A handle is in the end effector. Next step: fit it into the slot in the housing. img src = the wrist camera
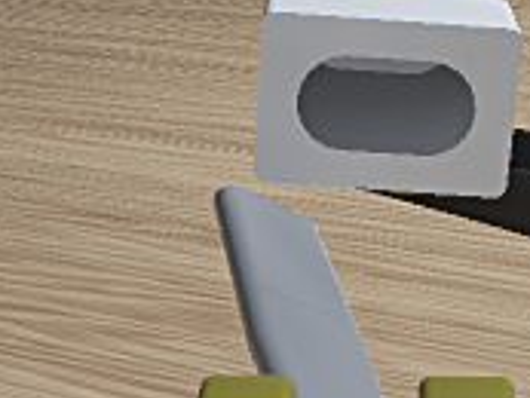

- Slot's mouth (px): (386, 106)
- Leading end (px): (262, 207)
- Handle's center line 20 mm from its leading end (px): (281, 266)
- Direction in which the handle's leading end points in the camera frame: [-0.17, -0.30, 0.94]
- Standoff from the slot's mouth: 1 mm
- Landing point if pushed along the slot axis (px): (262, 205)
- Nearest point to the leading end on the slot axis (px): (386, 108)
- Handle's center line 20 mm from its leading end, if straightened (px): (255, 272)
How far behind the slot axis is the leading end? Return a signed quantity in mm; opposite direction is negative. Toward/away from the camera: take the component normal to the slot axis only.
13
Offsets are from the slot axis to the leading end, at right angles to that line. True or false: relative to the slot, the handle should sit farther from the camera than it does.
False
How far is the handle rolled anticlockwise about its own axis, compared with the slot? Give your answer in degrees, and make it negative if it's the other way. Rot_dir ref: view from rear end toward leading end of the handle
-25
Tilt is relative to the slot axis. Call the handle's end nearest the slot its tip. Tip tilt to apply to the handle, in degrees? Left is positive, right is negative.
-8°
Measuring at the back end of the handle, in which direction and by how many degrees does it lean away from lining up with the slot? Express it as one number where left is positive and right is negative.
-8°
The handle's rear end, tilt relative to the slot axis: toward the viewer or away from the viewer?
Toward
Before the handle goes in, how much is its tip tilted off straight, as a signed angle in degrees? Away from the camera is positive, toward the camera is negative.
+2°
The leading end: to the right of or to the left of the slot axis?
Left
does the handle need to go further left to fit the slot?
no
